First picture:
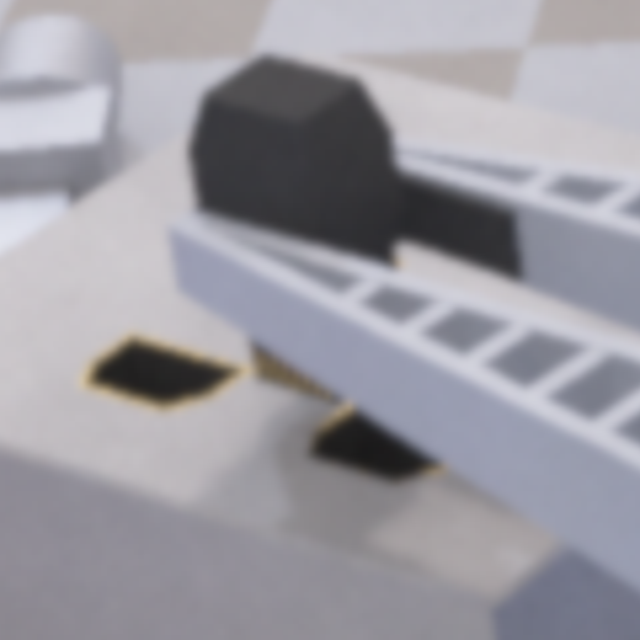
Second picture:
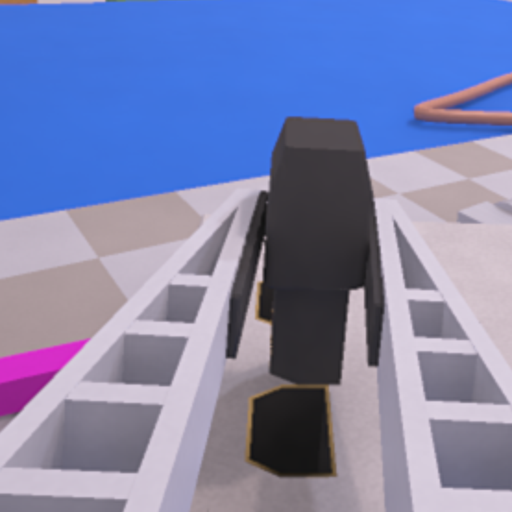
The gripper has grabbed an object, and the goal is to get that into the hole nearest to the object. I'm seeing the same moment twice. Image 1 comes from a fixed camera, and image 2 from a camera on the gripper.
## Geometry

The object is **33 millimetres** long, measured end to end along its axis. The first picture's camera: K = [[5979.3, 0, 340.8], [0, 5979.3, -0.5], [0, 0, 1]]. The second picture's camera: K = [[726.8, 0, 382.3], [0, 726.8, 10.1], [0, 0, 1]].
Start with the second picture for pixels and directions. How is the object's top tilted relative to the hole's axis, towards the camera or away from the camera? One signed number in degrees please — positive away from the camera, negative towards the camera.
0
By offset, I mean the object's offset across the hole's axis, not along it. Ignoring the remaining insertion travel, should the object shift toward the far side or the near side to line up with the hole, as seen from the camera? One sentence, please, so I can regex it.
It should shift toward the near side.
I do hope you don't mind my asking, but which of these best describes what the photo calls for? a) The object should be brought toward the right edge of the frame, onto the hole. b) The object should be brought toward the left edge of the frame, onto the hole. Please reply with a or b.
b
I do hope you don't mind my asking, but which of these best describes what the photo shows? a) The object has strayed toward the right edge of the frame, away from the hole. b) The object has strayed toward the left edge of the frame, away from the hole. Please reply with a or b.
a
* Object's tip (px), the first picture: (325, 372)
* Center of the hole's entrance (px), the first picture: (385, 445)
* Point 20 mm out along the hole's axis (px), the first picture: (360, 273)
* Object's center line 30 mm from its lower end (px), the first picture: (285, 113)
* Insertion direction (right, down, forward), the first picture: [0.13, 0.89, 0.43]
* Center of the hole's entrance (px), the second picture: (290, 427)
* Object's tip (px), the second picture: (303, 351)
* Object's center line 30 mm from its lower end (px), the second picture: (321, 153)
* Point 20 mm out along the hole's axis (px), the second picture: (302, 288)
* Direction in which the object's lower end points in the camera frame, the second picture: [-0.10, 0.98, 0.14]
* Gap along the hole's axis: 5.5 mm
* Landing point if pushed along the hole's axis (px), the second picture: (300, 386)
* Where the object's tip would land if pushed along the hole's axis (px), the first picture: (332, 418)
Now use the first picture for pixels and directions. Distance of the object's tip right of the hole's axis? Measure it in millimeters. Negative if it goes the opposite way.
-5.0
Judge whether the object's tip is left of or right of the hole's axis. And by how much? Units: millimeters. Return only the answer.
Left, 5.0 mm
